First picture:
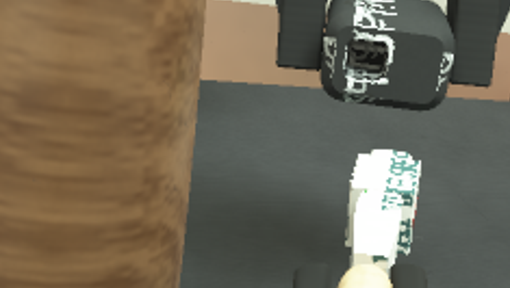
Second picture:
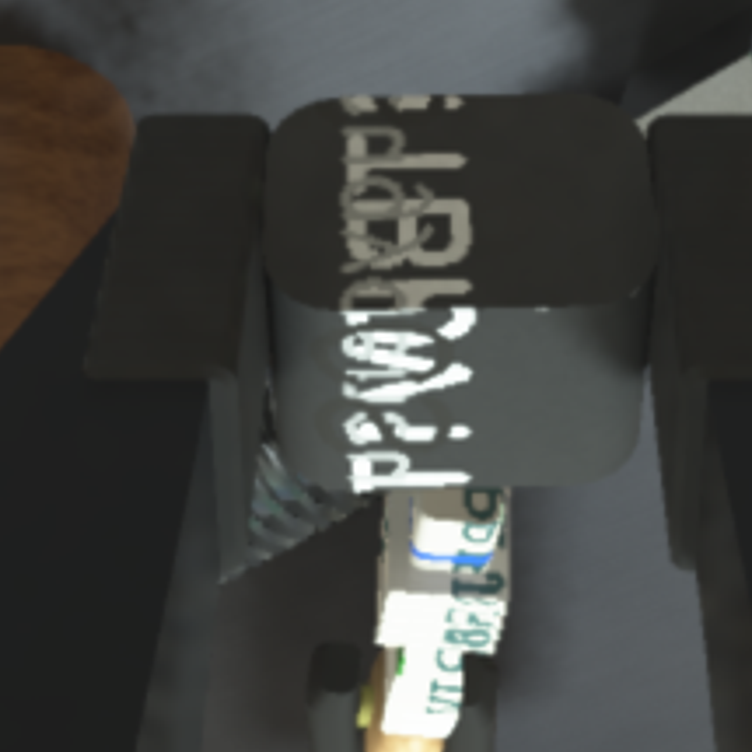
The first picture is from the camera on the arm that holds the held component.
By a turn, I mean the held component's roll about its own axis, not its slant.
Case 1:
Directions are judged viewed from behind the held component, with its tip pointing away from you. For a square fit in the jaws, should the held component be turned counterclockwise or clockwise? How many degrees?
4.8° counterclockwise

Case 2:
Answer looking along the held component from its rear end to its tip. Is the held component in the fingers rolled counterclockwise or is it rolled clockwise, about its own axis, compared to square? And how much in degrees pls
4.8° clockwise
